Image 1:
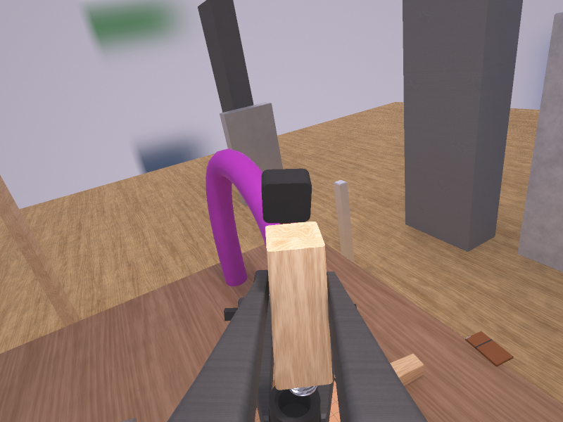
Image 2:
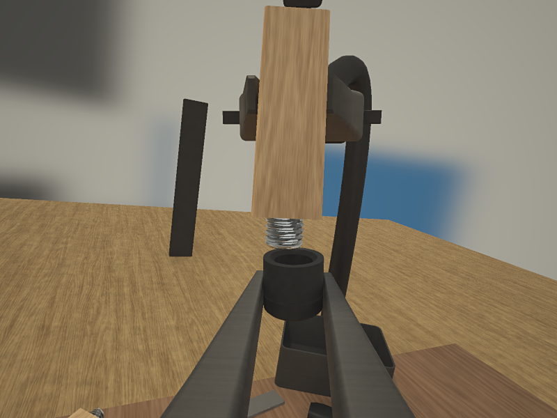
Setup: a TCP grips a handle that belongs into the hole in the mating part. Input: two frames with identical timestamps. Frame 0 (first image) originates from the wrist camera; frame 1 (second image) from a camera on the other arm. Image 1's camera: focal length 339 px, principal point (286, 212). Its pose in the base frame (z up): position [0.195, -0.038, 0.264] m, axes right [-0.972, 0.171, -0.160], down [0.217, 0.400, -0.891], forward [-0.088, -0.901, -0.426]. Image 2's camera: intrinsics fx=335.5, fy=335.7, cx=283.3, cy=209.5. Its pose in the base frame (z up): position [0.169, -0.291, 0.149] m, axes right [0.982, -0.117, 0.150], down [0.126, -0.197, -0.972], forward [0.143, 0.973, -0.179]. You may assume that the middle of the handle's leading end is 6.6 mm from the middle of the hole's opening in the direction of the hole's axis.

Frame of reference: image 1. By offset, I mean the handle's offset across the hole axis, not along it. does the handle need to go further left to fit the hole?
yes
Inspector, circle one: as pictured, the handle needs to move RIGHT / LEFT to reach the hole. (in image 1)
Left
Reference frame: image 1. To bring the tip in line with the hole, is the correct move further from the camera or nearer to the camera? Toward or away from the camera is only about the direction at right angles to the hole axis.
Nearer
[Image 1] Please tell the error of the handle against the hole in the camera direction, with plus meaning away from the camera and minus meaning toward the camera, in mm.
+4.0 mm
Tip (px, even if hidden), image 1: (302, 383)
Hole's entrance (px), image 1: (294, 399)
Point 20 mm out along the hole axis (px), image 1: (294, 371)
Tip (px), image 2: (283, 244)
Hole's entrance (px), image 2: (293, 256)
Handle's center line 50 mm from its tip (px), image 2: (290, 120)
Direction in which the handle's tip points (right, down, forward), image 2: [-0.05, 0.98, 0.20]
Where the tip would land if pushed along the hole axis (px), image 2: (283, 259)
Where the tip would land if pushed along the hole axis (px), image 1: (302, 392)
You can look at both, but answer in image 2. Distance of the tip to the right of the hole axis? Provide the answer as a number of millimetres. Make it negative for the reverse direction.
-4.2
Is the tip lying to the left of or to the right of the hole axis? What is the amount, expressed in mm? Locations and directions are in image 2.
Left, 4.2 mm
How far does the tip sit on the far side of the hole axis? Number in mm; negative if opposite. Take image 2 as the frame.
-3.7
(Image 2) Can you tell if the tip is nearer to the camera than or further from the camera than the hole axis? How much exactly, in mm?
Nearer, 3.7 mm
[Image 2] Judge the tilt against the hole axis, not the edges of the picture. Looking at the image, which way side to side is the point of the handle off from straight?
Left
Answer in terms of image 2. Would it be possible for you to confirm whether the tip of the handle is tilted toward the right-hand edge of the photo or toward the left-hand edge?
It is tilted toward the left-hand edge.
